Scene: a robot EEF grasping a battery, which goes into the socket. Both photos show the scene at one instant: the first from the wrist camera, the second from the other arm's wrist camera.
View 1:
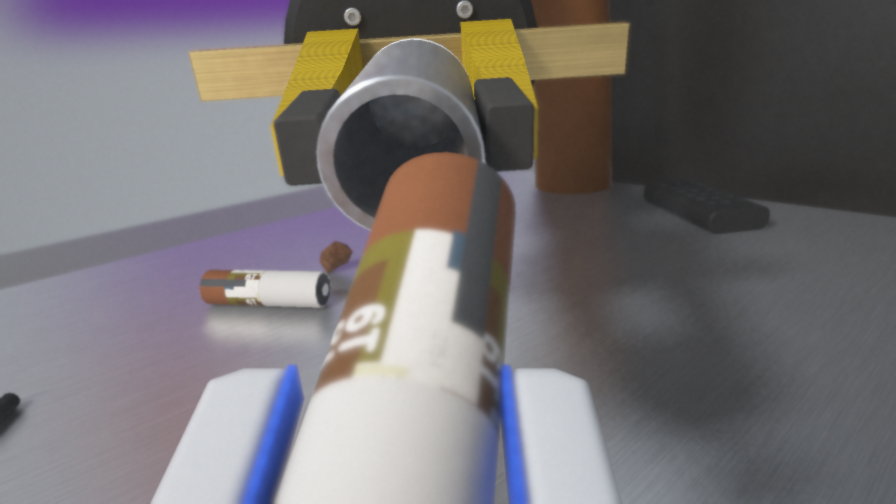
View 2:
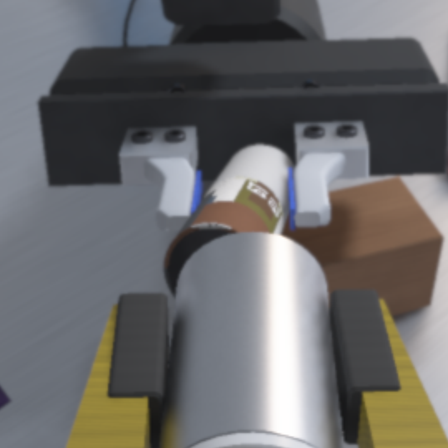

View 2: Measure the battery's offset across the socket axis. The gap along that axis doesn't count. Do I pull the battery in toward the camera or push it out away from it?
Pull it in toward the camera, 4 mm.
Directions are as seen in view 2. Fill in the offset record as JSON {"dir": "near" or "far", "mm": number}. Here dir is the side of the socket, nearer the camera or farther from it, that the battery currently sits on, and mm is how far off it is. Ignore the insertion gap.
{"dir": "far", "mm": 4}
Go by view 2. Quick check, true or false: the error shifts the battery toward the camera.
False
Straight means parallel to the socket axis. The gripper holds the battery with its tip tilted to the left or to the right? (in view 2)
The tip is tilted to the left.
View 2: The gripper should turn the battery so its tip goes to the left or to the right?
So the tip goes to the right.
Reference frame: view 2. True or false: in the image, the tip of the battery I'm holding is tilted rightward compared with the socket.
False
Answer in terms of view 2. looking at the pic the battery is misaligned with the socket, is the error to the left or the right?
to the left
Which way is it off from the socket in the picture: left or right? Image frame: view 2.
Left
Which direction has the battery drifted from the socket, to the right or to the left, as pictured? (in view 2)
It has drifted to the left.
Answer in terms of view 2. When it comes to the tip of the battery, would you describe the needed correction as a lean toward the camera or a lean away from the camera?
Away
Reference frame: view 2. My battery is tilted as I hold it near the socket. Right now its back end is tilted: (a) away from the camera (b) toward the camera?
a
